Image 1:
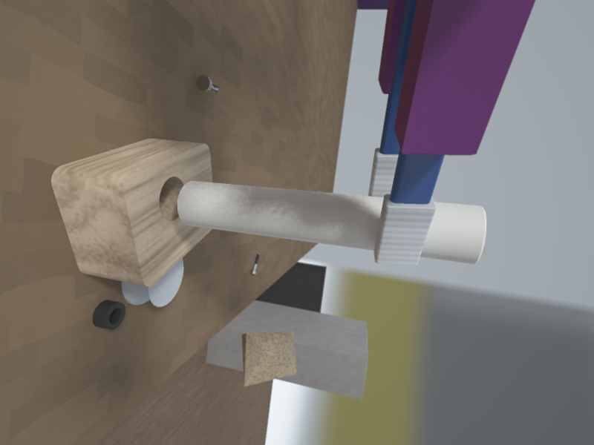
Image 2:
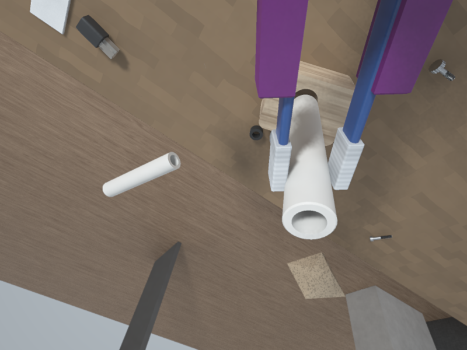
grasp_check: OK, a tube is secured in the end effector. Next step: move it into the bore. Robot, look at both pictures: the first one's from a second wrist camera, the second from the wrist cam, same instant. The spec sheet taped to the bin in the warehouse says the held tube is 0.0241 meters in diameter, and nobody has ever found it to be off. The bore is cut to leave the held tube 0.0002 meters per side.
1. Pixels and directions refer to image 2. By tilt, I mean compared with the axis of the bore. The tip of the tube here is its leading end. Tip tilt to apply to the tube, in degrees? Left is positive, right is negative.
+2°
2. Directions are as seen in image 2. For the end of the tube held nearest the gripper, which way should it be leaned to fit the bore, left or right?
right
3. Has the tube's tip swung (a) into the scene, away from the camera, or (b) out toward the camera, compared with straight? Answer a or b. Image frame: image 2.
a
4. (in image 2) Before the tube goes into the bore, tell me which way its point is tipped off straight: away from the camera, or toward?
Away
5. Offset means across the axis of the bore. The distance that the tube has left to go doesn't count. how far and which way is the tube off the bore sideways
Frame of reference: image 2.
0.9 mm left
